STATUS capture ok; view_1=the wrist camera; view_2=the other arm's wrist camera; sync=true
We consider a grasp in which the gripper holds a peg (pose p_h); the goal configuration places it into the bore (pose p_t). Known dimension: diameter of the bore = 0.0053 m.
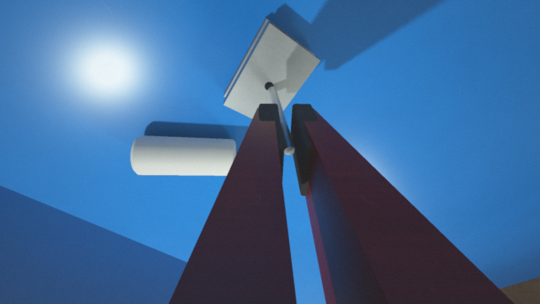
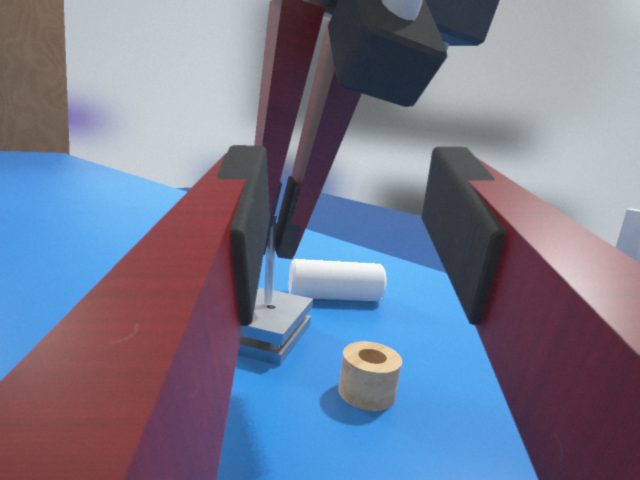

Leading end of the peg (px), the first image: (272, 90)
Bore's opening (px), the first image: (269, 86)
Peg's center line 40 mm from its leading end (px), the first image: (285, 137)
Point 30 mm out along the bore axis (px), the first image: (277, 112)
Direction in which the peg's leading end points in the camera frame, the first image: [-0.15, -0.72, 0.68]
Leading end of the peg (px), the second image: (268, 302)
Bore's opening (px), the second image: (271, 306)
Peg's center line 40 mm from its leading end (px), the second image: (271, 231)
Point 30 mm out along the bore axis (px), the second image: (275, 255)
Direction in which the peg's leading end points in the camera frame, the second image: [-0.06, 0.99, 0.15]
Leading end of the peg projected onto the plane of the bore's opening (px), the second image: (267, 305)
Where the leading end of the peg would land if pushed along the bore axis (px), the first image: (271, 89)

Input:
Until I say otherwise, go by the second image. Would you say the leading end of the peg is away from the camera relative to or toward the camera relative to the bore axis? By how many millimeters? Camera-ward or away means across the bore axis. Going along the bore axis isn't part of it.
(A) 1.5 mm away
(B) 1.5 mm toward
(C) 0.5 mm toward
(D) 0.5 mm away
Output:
A

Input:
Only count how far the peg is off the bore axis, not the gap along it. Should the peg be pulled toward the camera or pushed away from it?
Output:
pulled

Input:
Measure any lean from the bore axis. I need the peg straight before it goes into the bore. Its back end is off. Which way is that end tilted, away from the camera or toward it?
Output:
Away from the camera.
